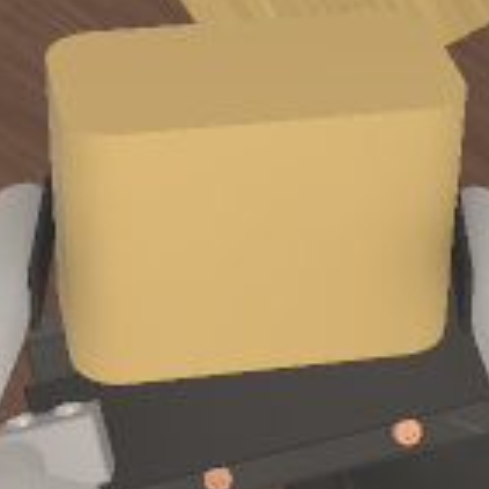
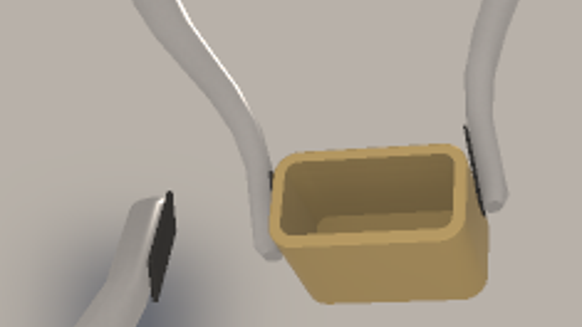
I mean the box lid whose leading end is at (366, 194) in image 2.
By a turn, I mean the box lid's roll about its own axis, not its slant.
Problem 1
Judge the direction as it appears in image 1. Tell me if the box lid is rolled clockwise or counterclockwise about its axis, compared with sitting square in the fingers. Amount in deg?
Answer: 11° counterclockwise
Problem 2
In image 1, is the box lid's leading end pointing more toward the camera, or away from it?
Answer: away
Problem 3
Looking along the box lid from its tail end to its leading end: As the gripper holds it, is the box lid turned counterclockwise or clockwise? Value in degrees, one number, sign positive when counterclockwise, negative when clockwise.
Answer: 11
